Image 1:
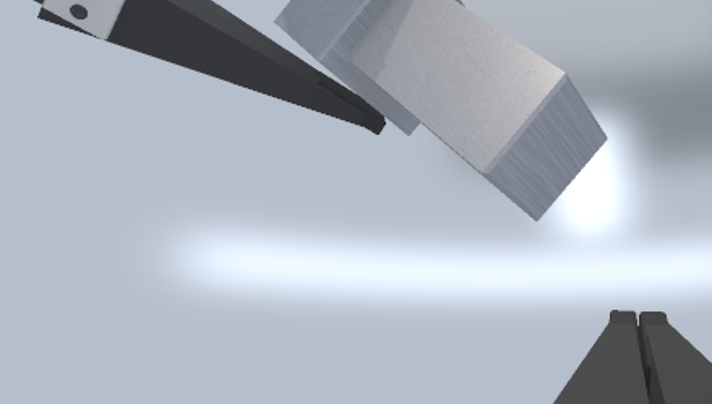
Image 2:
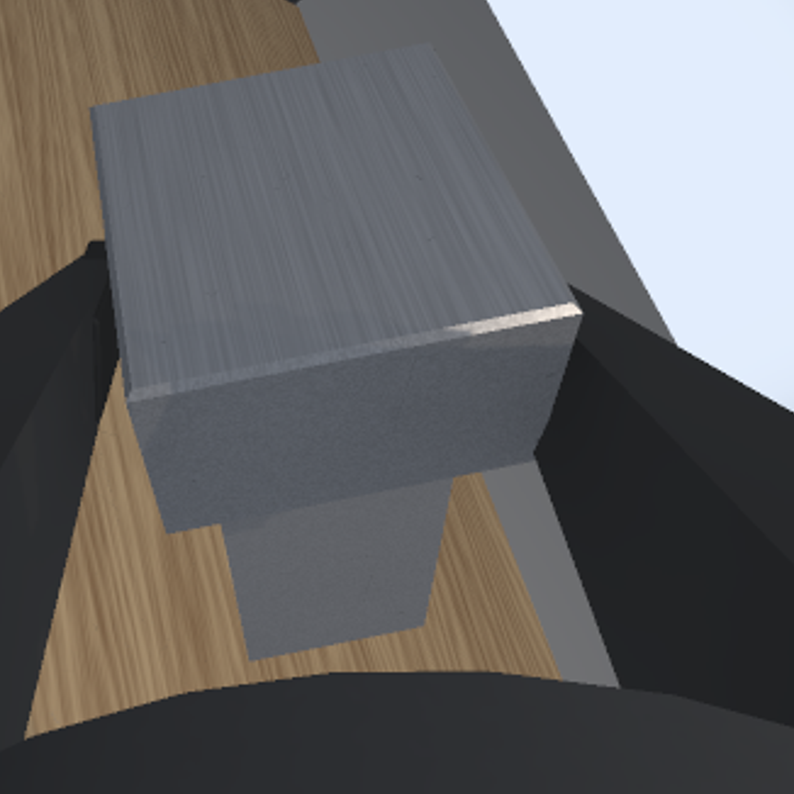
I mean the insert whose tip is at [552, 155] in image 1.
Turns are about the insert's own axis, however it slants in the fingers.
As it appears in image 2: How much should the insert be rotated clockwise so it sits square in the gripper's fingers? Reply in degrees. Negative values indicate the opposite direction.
13
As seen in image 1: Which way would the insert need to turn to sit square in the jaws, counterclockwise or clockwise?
Counterclockwise
